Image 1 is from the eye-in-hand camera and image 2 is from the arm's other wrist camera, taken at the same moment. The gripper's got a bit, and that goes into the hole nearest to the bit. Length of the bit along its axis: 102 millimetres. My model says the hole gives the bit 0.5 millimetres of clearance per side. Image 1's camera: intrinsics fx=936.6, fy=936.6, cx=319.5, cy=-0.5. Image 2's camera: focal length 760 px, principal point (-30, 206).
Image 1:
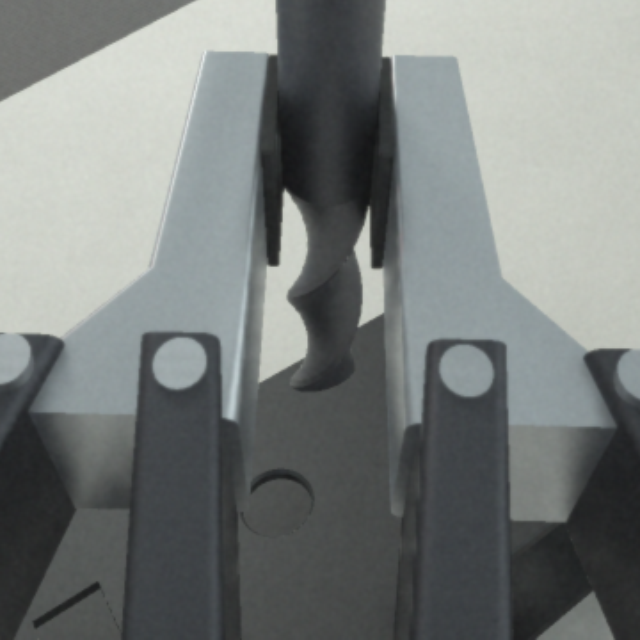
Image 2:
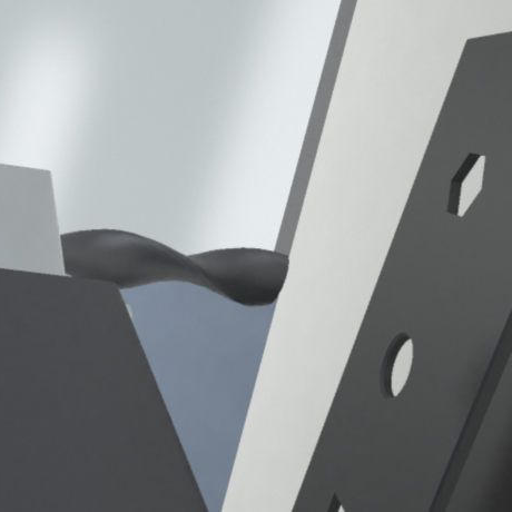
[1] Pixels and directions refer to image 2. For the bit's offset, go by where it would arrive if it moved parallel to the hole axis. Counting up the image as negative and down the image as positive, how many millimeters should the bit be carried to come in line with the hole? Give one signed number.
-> +9.4 mm
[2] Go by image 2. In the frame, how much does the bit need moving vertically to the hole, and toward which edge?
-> 9.4 mm, toward the bottom edge
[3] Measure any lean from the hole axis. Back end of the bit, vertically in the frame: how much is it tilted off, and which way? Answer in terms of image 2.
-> 9°, down
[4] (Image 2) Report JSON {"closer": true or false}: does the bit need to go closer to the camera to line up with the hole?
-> {"closer": false}
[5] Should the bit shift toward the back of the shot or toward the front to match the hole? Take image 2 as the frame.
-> Toward the back
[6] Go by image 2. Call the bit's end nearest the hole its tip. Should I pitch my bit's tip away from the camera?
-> No.
